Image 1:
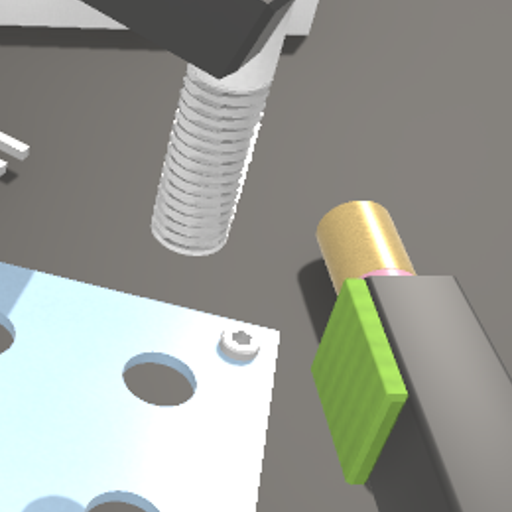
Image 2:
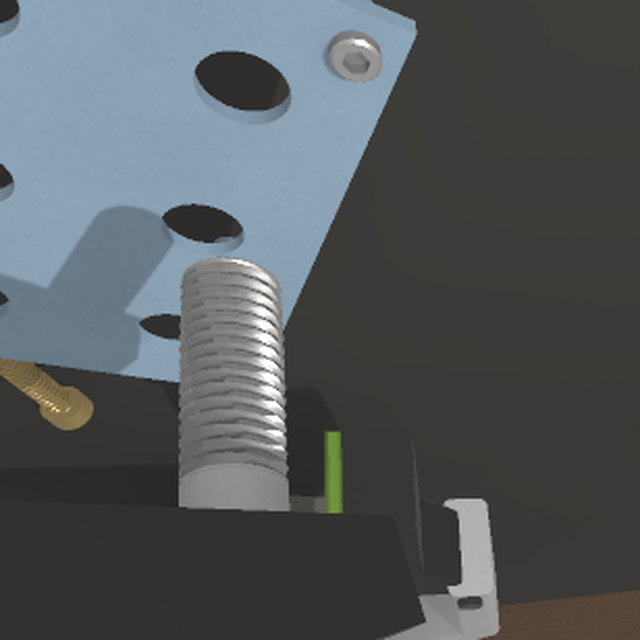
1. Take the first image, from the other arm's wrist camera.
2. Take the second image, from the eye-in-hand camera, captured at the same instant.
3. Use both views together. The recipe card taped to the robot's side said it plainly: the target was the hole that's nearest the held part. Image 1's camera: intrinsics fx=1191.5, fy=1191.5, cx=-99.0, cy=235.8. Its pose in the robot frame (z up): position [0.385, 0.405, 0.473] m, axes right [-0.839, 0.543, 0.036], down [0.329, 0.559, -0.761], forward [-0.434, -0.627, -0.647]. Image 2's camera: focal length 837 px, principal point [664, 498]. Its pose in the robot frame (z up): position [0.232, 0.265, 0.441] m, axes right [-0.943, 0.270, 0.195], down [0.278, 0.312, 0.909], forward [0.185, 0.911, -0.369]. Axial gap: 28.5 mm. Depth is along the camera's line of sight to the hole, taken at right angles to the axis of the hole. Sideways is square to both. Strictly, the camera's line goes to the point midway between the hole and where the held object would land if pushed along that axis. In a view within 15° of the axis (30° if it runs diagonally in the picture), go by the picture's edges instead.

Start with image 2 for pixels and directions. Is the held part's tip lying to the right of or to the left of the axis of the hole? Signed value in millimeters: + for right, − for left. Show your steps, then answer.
Leading end at [232, 284], hole at [243, 89]
Gap along the axis ≈ 28.5 mm
Pushed straight in, it lands at [231, 95]
Its miss has a component of 12.8 px left
Scale that way ≈ 9.34 px/mm
Offset = 12.8 / 9.34 = 1.4 mm
Answer: -1.4
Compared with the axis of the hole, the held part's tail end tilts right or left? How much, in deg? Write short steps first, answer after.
Leading end at [232, 284]
20 mm back along its center line: [234, 444]
If it were straight, that would be at [233, 445]
The difference has a component of 1.3 px right
At about 11.12 px/mm, that's 1.3 / 11.12 = 0.1 mm
Its tail end leans asin(0.1 / 20) = 0° that way
Answer: 0 deg
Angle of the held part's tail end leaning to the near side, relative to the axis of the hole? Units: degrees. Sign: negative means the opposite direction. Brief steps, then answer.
If it were straight, the held part would be seen about 53° from end-on
It's seen about 52° from end-on
Its tail end leans 53 - 52 = 1° to the near side, so its leading end points to the far side
Answer: +1
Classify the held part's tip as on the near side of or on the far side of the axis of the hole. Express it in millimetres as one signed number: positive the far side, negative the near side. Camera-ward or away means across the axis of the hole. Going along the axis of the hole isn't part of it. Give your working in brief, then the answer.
Image 2: leading end at [232, 284], hole at [243, 89]
Image 1: leading end at [188, 232], hole at [159, 378]
Let g be the gap along the axis, d the offset away from image 2's camera, and s the offset to the right in image 2
s ≈ -1.4 mm
In image 2 it looks 19.9 mm out along the axis: 0.67 g + 0.75 d + 0.01 s = 19.9
In image 1 it looks 19.0 mm out along the axis: 0.71 g - 0.69 d + 0.15 s = 19.0
Solving: g = 28.3 mm, d = 1.3 mm
Answer: +1.3
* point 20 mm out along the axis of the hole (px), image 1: [185, 276]
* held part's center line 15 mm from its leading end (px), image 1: [212, 137]
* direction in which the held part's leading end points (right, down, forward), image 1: [-0.04, 0.77, 0.64]
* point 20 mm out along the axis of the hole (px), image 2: [245, 218]
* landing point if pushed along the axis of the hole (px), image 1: [150, 383]
